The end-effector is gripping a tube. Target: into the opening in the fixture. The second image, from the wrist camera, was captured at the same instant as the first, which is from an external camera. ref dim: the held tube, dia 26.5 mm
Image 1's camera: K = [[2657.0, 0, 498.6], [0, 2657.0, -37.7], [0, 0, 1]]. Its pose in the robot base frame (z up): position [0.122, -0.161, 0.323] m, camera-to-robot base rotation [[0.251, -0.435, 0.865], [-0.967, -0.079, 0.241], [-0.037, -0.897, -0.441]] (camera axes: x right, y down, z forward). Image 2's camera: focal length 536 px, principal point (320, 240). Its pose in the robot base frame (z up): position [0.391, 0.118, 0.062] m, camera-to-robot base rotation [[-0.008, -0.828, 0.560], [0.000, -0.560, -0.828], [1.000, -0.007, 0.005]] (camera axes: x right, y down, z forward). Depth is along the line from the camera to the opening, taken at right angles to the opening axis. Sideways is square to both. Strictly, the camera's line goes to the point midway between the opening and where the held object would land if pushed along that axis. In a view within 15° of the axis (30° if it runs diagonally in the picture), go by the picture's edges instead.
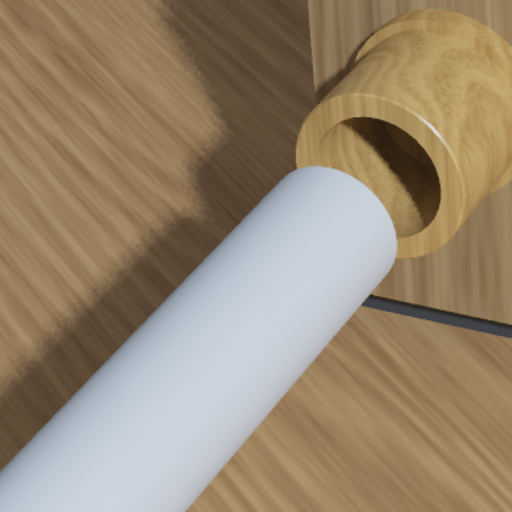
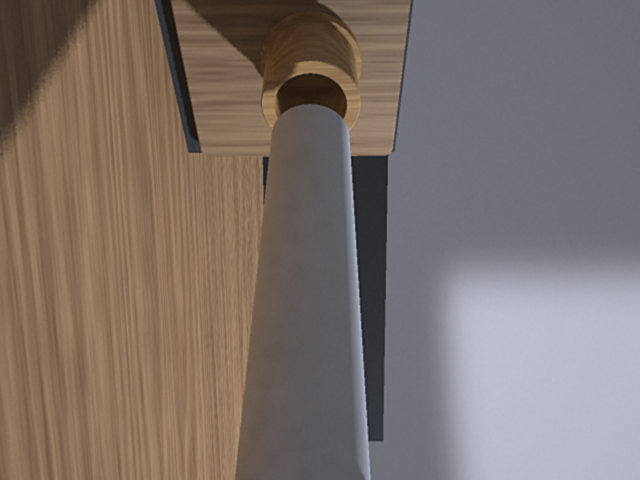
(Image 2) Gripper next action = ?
It's lined up and straight, so guide it straight in.
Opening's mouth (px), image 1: (378, 178)
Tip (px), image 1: (333, 228)
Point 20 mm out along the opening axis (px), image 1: (331, 229)
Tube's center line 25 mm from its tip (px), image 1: (269, 298)
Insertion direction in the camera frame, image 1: [0.40, -0.42, 0.82]
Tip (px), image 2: (310, 138)
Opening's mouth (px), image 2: (310, 106)
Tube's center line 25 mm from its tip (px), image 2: (309, 186)
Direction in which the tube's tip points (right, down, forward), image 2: [0.00, -0.72, 0.69]
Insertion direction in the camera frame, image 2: [-0.01, -0.73, 0.68]
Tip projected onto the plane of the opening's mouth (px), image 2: (310, 106)
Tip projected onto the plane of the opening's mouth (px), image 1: (378, 178)
